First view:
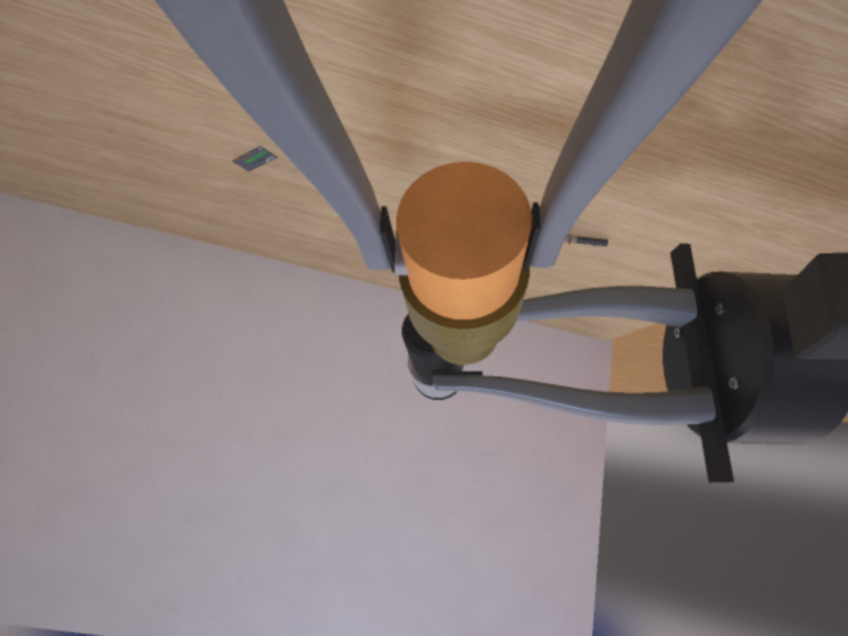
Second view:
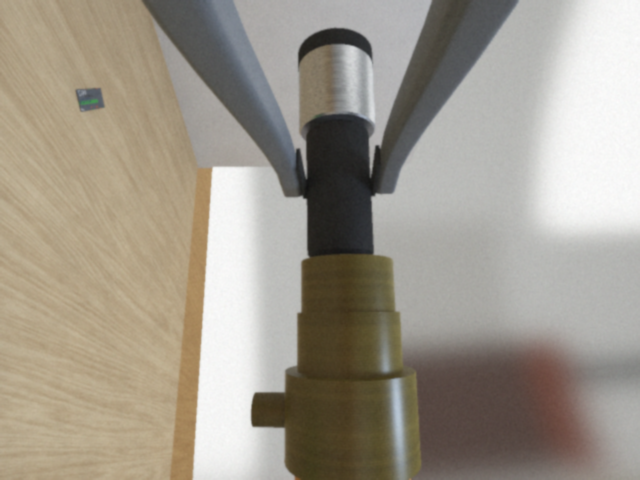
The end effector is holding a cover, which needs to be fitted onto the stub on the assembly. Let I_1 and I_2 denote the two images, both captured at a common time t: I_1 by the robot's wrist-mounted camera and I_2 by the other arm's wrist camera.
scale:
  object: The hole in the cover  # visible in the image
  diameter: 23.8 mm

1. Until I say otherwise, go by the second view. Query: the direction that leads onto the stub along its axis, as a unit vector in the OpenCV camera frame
[-0.02, -0.98, 0.19]
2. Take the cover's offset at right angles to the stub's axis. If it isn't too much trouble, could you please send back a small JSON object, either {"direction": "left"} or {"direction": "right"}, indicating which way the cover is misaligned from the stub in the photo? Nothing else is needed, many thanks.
{"direction": "right"}
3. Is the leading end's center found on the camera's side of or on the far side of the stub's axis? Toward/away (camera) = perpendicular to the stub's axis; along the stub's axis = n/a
camera's side
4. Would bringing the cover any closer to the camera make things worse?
Yes
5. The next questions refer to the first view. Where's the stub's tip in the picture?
(429, 328)
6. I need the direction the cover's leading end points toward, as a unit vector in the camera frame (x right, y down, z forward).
[0.08, 0.34, 0.94]
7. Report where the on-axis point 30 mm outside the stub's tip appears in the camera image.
(424, 301)
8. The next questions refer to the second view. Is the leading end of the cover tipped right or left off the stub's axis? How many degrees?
0°
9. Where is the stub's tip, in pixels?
(340, 258)
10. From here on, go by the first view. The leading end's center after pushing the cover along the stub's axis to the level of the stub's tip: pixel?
(463, 332)
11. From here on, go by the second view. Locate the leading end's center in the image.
(346, 260)
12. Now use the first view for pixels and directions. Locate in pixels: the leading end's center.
(463, 330)
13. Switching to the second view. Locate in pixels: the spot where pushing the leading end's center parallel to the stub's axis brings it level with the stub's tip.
(346, 252)
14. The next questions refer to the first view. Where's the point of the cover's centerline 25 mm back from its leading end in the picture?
(463, 307)
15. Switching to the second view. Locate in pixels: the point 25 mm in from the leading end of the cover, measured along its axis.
(348, 342)
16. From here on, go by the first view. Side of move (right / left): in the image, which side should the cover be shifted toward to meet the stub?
Left
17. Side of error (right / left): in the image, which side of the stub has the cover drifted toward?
Right
